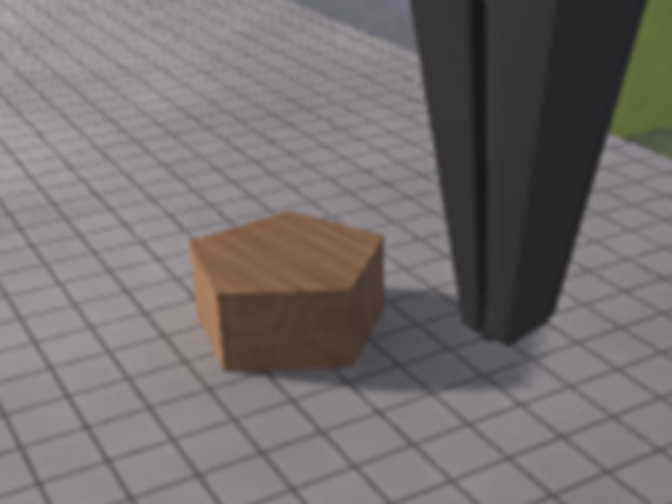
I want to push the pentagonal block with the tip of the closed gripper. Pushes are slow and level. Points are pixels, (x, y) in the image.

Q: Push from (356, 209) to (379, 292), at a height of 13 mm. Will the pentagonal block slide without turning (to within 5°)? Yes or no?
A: No

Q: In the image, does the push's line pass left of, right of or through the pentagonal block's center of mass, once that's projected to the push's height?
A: Right of it

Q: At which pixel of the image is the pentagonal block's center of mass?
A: (288, 289)

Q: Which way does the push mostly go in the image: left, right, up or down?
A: down
